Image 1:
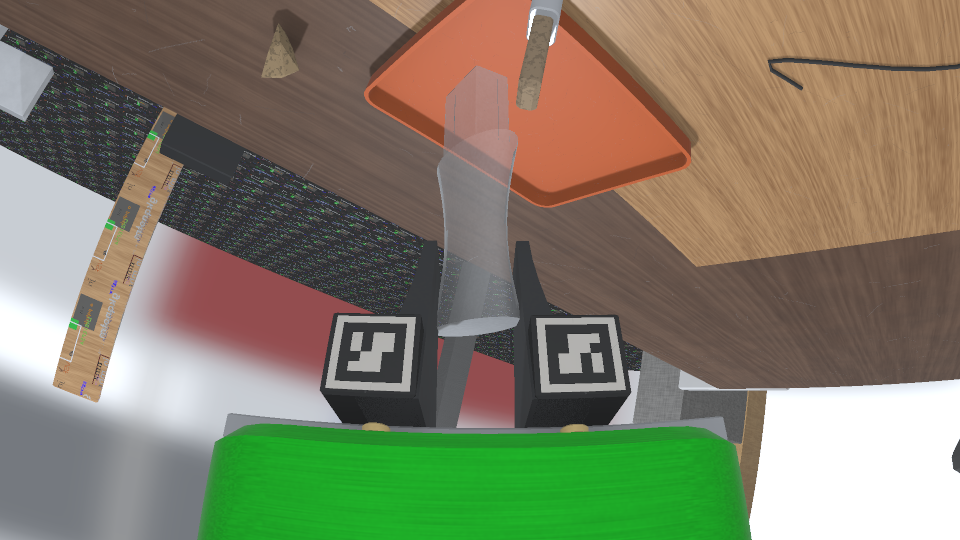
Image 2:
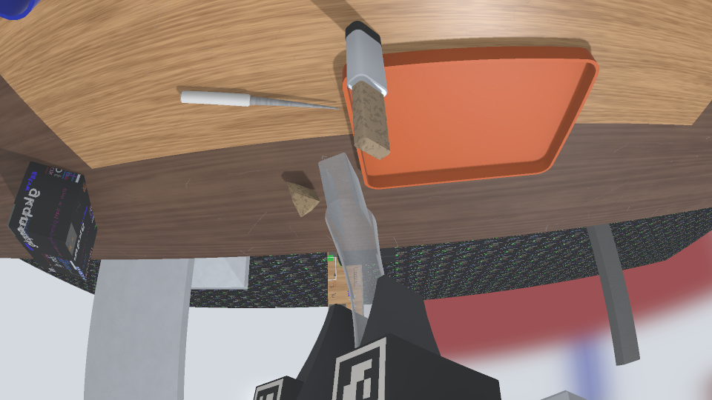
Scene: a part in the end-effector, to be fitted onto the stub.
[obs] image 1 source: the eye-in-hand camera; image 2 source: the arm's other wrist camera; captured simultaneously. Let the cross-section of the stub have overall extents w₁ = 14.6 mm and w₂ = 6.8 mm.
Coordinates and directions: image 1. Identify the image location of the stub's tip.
(527, 98)

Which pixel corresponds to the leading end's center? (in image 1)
(475, 87)

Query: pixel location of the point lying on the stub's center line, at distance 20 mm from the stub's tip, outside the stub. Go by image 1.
(515, 150)

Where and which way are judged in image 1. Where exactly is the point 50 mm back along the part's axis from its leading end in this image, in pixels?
(474, 243)

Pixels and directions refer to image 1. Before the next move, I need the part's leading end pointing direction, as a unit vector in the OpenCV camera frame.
[0.00, -0.96, 0.28]

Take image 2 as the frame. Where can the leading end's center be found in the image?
(339, 170)

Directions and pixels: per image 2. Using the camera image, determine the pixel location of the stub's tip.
(372, 152)

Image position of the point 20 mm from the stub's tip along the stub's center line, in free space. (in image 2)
(376, 199)

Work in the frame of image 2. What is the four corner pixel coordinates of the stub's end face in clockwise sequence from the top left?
(358, 148), (365, 144), (386, 156), (379, 159)

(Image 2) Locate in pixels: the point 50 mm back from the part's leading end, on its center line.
(368, 289)

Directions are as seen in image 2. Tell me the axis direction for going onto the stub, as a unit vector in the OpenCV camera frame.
[-0.04, -0.88, 0.48]

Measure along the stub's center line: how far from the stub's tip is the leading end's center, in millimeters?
2 mm

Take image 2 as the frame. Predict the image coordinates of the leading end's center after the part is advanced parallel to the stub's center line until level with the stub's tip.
(339, 167)

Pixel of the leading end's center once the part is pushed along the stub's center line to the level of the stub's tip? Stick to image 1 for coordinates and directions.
(477, 83)

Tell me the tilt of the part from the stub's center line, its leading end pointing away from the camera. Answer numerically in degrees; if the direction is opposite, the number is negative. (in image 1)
-2

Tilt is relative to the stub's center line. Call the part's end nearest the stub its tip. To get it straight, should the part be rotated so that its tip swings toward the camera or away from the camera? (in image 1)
Away from the camera

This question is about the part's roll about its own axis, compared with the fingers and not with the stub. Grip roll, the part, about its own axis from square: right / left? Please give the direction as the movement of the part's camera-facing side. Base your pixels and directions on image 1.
right

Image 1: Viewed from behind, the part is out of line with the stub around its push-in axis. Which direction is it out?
Clockwise

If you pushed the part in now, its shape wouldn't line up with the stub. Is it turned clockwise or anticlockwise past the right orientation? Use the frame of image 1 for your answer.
It's turned clockwise past it.

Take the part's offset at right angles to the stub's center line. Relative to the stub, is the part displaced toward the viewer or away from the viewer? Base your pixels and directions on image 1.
Toward the viewer

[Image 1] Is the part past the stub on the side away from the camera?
No

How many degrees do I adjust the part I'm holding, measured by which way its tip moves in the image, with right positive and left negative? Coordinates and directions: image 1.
12°

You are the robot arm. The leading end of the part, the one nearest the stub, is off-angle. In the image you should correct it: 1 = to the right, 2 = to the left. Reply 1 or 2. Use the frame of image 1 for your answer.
1

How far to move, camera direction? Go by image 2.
9 mm toward the camera.
